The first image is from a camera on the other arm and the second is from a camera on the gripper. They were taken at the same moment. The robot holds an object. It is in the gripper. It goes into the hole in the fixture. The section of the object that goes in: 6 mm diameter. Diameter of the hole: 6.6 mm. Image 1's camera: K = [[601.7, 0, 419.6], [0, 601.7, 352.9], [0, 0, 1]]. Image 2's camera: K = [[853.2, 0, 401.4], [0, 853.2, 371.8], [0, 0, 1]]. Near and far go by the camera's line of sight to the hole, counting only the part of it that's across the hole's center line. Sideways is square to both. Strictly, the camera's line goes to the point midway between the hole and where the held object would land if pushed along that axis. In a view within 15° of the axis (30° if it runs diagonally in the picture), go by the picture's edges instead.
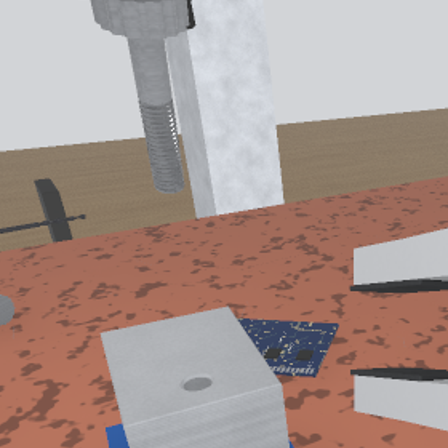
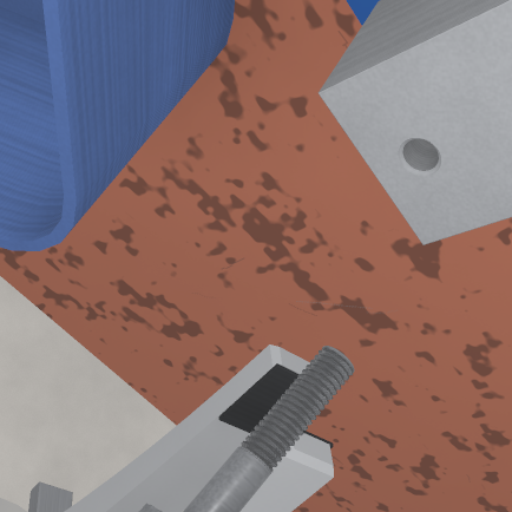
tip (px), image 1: (169, 185)
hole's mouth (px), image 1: (197, 382)
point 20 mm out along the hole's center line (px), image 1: (181, 307)
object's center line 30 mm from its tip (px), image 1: (145, 35)
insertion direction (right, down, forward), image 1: [-0.01, 0.86, 0.50]
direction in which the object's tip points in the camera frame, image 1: [-0.18, 0.63, 0.75]
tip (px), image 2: (339, 358)
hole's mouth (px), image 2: (419, 157)
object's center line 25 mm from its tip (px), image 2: (226, 494)
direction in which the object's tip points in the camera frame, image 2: [0.57, -0.73, 0.38]
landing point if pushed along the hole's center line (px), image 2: (426, 168)
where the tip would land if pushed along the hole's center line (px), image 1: (207, 379)
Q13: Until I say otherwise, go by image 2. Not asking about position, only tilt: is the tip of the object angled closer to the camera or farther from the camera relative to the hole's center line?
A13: closer
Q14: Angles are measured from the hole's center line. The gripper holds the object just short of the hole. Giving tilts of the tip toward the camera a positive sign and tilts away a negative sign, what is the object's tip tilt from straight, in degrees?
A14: +17°
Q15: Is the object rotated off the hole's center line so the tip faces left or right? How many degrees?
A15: right, 14°
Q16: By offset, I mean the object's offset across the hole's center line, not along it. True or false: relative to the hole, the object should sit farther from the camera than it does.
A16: False
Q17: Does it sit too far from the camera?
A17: Yes.
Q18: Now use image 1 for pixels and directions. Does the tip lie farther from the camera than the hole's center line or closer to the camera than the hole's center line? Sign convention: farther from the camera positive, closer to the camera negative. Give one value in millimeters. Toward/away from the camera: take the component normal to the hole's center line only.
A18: 0
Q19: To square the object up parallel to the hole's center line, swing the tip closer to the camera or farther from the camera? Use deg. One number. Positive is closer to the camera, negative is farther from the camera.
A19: 22
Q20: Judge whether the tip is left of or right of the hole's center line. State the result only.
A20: right
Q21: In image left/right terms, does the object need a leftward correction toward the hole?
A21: Yes
